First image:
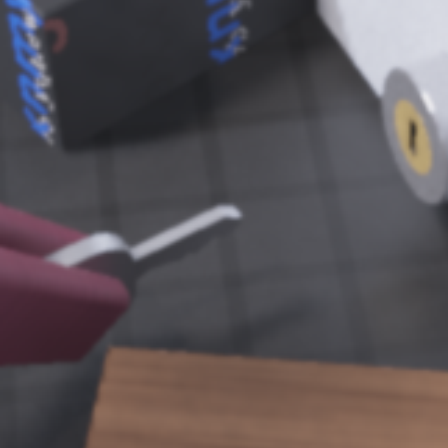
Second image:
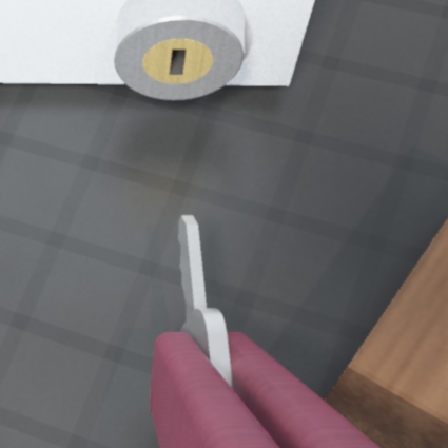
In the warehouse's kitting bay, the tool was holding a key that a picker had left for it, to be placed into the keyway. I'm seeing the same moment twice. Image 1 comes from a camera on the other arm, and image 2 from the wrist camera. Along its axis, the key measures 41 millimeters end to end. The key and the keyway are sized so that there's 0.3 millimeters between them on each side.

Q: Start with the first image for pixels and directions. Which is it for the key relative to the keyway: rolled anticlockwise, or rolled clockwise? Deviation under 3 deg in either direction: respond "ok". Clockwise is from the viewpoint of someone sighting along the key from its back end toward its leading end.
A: Clockwise
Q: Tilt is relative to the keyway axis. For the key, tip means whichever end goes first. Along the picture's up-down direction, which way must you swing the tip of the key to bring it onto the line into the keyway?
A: Downward
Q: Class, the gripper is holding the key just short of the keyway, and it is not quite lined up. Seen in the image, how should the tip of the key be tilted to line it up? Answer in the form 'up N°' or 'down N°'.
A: down 7.0°
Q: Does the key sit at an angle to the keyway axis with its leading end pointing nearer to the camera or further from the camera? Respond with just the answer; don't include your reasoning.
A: Further
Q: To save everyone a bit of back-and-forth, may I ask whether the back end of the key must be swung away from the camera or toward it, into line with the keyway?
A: Away
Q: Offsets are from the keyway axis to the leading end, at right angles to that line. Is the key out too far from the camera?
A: No
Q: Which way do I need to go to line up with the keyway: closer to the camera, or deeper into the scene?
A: Deeper into the scene.
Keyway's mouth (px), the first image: (413, 137)
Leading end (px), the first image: (237, 216)
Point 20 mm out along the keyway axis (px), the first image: (302, 173)
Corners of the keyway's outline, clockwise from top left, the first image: (410, 115), (417, 125), (415, 158), (408, 148)
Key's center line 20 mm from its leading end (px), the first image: (126, 270)
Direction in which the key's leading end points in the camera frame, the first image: [0.85, -0.43, 0.32]
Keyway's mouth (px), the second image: (177, 62)
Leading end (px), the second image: (185, 218)
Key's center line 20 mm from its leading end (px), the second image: (196, 324)
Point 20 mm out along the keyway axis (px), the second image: (173, 152)
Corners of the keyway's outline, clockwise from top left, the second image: (171, 48), (186, 48), (182, 74), (169, 74)
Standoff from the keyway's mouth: 32 mm
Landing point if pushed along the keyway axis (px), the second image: (191, 67)
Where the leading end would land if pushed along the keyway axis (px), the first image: (420, 155)
